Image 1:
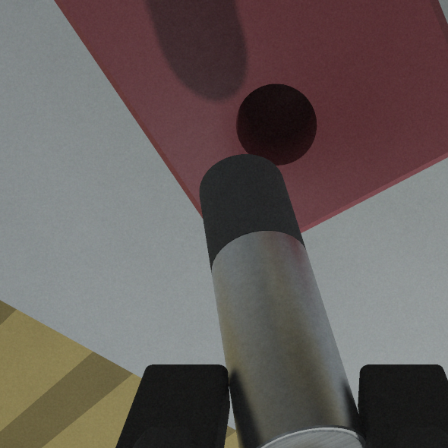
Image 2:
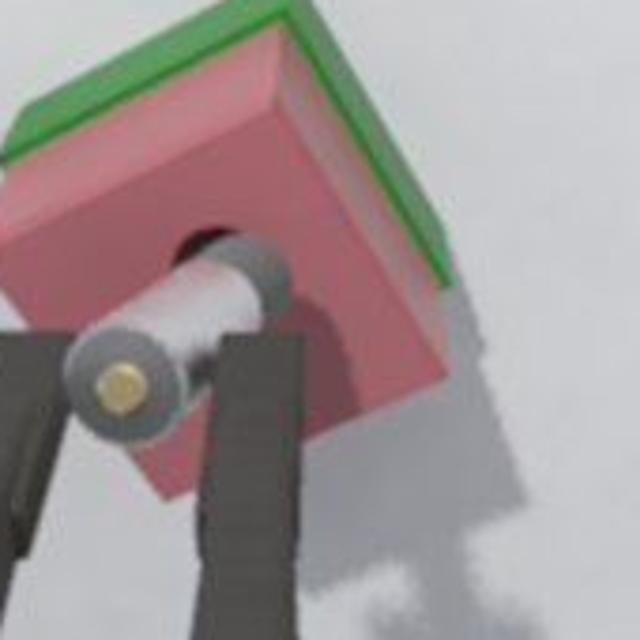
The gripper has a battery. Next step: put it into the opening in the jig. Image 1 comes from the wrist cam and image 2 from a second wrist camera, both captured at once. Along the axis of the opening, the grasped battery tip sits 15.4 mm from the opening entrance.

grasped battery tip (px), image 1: (241, 189)
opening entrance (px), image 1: (276, 125)
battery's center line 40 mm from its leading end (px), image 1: (288, 388)
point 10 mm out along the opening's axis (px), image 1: (274, 140)
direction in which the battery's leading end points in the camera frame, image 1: [-0.19, -0.72, 0.67]
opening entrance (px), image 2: (218, 267)
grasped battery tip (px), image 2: (246, 281)
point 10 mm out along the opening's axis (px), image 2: (213, 301)
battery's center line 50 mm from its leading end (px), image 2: (123, 386)
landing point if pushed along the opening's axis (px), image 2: (252, 230)
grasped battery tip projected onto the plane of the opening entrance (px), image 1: (247, 162)
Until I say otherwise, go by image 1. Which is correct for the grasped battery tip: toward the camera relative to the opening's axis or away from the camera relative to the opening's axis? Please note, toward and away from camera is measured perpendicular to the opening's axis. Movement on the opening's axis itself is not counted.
away
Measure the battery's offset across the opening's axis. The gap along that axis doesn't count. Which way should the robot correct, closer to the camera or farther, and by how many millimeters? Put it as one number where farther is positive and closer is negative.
-8 mm
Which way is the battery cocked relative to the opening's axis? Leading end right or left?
left
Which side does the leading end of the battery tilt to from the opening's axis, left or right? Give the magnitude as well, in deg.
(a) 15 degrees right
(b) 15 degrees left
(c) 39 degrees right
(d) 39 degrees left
b
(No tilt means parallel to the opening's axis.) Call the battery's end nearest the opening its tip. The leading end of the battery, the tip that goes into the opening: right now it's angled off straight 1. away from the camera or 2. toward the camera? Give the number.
2
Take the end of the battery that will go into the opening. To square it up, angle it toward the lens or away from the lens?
Away from the lens
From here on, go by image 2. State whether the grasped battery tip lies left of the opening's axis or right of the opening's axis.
right
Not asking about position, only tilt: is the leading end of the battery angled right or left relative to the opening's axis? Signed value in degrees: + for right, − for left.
14
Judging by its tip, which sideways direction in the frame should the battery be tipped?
Left
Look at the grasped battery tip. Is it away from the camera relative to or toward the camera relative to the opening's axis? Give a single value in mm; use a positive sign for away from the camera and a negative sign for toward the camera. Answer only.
-7
